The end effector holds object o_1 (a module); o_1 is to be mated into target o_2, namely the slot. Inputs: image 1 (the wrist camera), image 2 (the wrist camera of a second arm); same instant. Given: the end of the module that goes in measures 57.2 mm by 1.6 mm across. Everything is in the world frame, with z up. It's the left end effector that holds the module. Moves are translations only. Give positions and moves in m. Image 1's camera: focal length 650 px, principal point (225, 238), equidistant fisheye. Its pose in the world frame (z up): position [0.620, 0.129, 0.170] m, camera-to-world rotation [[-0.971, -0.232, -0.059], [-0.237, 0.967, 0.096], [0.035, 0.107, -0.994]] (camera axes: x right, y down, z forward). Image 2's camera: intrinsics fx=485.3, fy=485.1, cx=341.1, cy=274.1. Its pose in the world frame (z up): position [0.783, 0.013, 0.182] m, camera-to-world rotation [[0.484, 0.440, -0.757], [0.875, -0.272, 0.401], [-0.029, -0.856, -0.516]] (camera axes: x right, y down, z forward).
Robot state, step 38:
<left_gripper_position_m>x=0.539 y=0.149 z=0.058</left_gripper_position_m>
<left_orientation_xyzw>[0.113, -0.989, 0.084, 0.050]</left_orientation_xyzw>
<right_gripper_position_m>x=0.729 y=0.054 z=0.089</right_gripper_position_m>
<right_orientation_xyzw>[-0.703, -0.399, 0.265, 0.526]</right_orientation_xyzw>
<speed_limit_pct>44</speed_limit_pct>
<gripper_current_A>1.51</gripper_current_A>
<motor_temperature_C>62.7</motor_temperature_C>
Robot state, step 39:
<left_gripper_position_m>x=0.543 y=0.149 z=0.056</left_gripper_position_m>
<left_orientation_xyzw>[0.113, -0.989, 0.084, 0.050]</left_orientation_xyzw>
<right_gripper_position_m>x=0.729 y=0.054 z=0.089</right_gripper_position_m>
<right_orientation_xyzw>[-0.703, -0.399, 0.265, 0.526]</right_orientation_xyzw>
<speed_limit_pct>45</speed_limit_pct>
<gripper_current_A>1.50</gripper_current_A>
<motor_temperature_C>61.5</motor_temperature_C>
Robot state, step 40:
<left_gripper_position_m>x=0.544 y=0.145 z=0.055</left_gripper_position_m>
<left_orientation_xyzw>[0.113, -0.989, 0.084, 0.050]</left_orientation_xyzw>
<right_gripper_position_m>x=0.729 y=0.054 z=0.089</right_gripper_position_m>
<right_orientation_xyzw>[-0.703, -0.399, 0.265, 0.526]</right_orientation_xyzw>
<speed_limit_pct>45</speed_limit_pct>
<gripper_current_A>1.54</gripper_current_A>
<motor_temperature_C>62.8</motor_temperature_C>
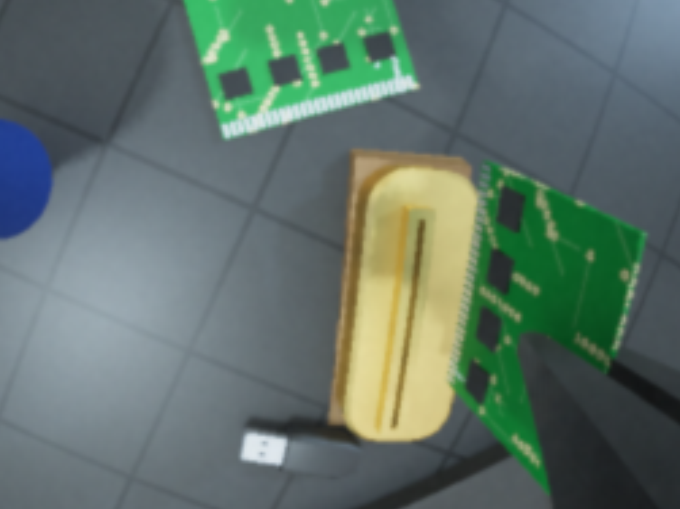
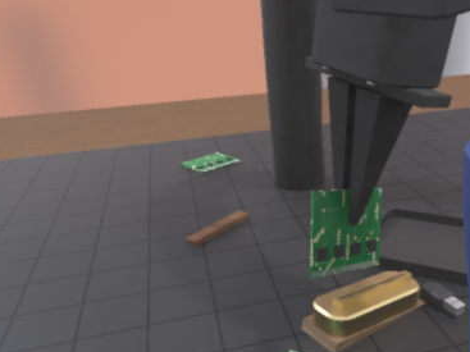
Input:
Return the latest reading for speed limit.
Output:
45%
